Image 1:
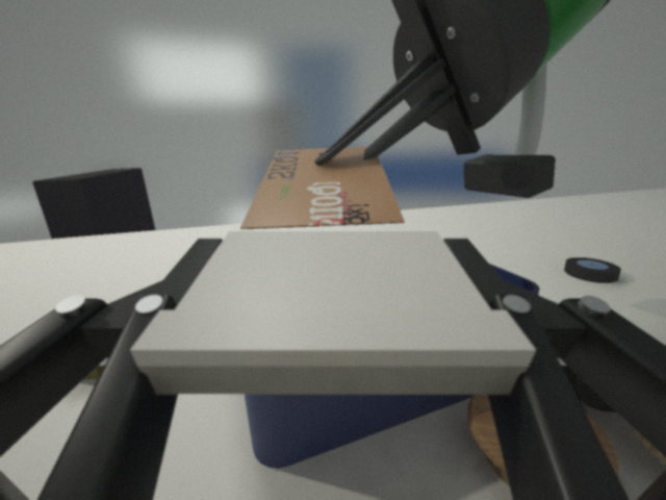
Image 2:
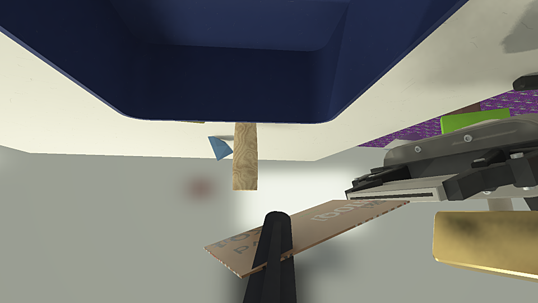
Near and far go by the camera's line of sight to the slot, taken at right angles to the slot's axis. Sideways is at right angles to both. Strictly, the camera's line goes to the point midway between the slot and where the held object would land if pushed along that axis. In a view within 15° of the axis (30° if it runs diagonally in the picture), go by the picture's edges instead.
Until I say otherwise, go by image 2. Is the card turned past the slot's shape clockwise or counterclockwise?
clockwise

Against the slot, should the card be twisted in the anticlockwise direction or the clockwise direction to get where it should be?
anticlockwise

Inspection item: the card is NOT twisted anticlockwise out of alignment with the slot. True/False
True

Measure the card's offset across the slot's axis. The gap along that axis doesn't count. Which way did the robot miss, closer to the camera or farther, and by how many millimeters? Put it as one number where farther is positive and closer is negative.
+3.5 mm

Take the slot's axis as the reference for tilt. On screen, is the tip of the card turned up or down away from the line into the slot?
up

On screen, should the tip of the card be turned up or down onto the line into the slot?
down

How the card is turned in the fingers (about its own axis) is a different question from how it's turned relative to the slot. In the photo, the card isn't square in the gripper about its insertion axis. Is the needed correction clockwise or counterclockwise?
Clockwise

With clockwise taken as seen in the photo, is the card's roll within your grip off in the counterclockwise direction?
Yes
